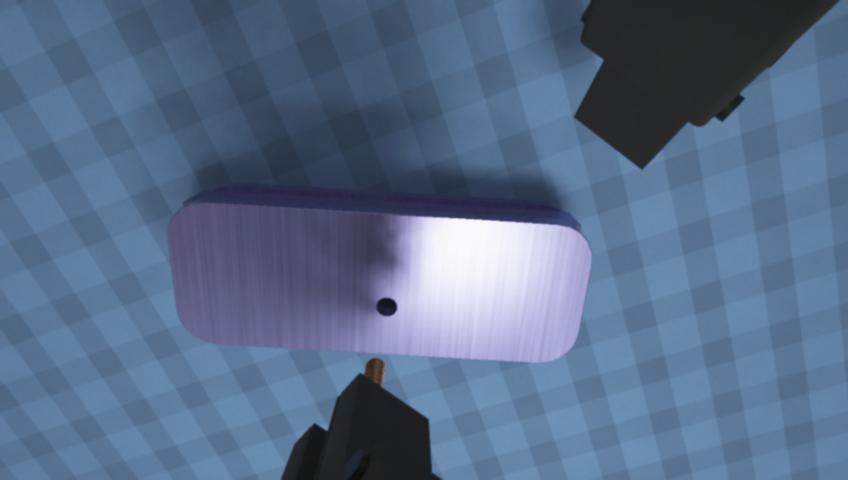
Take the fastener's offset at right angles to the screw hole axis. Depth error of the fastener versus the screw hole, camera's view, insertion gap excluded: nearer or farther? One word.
farther
